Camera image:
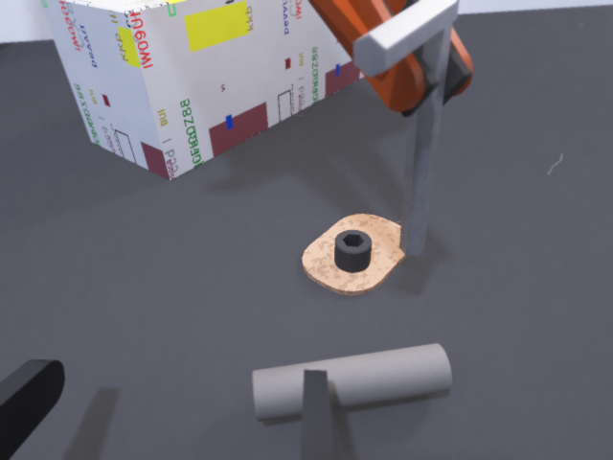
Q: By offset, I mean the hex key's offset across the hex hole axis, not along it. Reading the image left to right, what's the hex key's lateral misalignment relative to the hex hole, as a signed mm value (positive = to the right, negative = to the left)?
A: +17.1 mm
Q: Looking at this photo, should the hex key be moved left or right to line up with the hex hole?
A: It should be moved left.
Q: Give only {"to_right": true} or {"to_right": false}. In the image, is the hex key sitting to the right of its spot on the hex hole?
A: {"to_right": true}
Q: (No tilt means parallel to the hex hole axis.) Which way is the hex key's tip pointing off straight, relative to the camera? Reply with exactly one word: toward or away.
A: away
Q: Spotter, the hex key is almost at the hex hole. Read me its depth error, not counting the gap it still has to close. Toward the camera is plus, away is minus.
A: +17.4 mm
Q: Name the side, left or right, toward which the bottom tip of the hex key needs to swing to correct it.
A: left
